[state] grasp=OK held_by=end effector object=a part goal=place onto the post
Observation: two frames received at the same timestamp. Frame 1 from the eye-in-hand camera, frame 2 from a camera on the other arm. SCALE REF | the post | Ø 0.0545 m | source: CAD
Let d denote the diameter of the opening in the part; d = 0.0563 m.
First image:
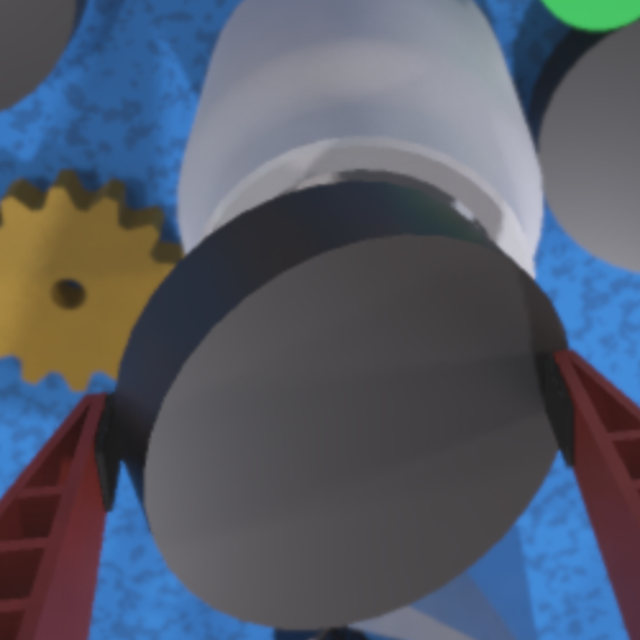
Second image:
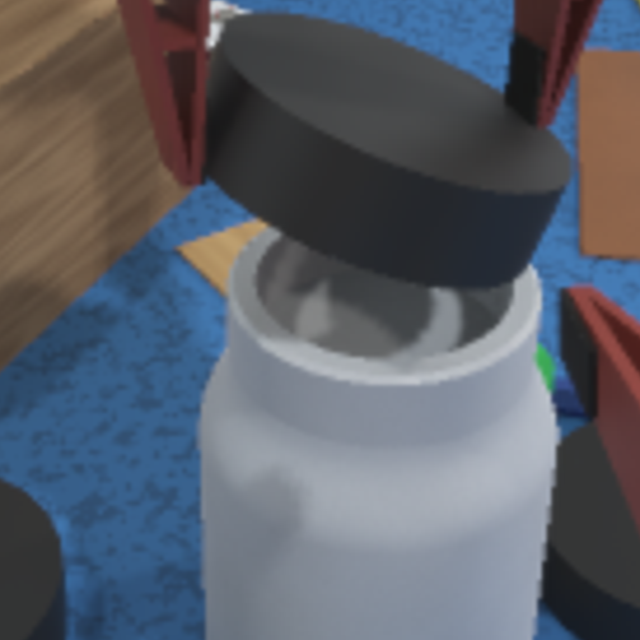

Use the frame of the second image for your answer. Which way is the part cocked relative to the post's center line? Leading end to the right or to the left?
Left
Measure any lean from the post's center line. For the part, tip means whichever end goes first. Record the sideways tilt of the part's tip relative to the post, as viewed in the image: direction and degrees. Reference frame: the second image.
Left, 20°
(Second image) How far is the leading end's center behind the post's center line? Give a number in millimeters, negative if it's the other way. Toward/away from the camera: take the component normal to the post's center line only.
-3
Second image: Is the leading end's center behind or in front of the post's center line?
In front
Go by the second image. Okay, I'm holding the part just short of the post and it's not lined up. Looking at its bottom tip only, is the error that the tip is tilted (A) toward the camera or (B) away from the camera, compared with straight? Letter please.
A
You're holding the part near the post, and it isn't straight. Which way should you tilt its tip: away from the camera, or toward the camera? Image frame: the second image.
away
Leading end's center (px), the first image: x=325, y=375
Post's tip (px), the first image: x=363, y=299
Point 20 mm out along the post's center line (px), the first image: x=365, y=369
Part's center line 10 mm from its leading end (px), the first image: x=351, y=413
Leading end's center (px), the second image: x=358, y=187
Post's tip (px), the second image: x=383, y=279
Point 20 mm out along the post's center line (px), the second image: x=388, y=181
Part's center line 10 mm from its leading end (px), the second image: x=380, y=135
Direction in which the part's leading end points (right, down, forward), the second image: [-0.35, 0.87, 0.35]
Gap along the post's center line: 21 mm
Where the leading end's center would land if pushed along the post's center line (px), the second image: x=354, y=288
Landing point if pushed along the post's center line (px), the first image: x=326, y=303
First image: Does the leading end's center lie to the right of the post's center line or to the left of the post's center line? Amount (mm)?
6 mm left
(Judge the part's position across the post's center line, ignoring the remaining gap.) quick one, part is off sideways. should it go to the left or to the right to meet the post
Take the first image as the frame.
to the right
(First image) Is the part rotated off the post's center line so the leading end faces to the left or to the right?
Left
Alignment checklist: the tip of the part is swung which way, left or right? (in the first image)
left
